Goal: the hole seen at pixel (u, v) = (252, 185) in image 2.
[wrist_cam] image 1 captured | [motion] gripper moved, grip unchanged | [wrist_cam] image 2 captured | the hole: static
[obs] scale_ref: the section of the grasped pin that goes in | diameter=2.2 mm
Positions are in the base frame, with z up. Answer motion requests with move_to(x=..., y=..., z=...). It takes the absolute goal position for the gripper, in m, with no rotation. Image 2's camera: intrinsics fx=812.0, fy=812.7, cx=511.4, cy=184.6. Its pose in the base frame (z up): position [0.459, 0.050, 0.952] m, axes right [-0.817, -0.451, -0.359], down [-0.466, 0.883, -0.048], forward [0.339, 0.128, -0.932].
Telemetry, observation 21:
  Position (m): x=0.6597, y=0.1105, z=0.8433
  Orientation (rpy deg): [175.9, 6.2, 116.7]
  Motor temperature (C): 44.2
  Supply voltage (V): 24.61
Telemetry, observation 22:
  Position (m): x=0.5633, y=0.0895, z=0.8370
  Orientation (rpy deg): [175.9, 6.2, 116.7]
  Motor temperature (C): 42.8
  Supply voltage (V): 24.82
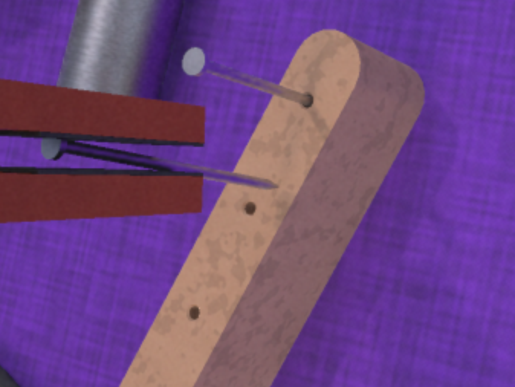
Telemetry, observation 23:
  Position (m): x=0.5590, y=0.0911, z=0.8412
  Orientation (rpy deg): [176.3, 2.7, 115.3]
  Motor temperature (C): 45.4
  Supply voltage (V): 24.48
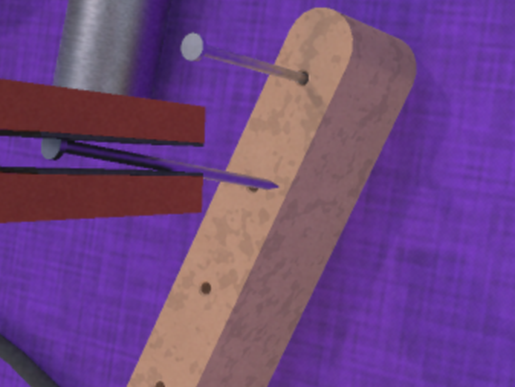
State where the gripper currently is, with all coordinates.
x=0.5590, y=0.0911, z=0.8412
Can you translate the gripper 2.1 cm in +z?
move_to(x=0.5590, y=0.0911, z=0.8622)
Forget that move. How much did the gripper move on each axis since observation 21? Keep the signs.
x=-0.1007, y=-0.0194, z=-0.0021
